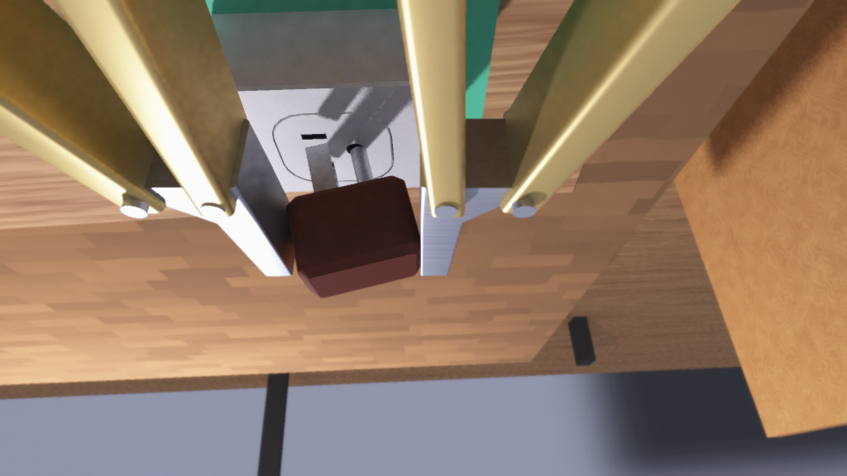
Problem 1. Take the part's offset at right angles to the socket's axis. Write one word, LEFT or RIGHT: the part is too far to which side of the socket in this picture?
RIGHT

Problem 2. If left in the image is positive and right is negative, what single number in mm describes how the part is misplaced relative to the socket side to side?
-1 mm

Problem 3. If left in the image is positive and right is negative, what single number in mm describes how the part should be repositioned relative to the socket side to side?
+1 mm

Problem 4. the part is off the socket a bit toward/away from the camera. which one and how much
toward, 1 mm

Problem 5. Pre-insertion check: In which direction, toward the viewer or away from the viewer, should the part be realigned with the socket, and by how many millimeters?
Away from the viewer, 1 mm

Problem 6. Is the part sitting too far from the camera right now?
No

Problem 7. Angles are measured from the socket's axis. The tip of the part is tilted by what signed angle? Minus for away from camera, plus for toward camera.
+6°

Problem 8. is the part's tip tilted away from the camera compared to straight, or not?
no

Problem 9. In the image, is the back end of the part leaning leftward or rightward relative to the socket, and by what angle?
Rightward, 13°

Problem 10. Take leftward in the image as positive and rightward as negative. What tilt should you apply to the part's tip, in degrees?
-13°

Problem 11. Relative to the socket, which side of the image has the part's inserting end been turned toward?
Left
